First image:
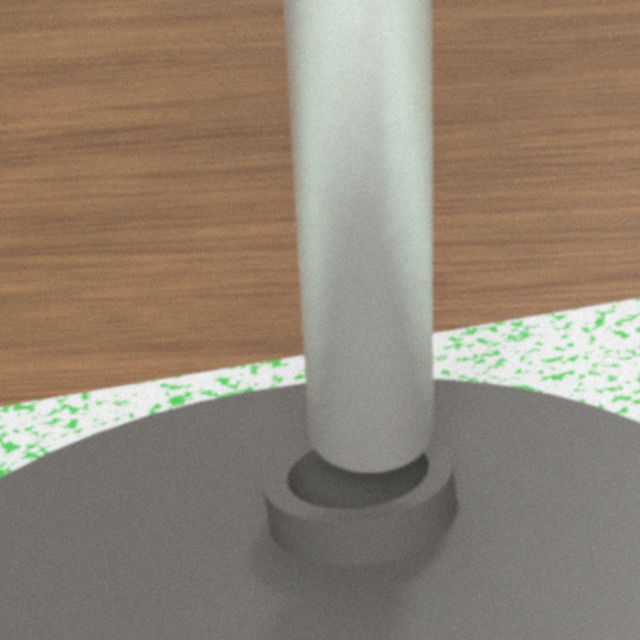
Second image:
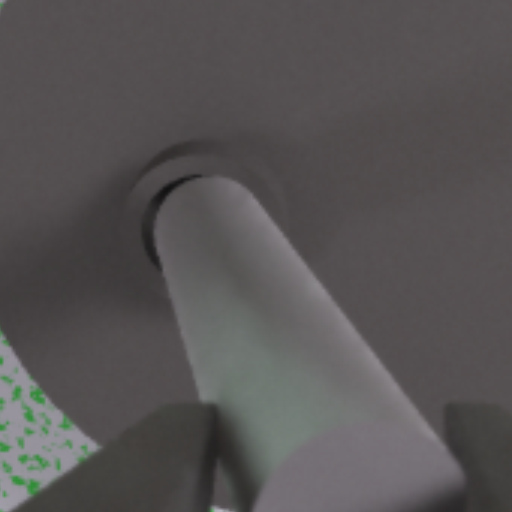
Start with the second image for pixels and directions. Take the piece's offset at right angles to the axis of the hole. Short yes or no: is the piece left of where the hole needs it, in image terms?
No
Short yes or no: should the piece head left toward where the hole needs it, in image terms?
Yes
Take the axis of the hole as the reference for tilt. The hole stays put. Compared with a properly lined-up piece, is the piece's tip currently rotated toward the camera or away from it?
The tip is rotated 14.3° away from the camera.
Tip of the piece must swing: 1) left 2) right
2
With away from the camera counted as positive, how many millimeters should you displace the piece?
4 mm
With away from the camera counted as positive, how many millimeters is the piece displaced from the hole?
-4 mm
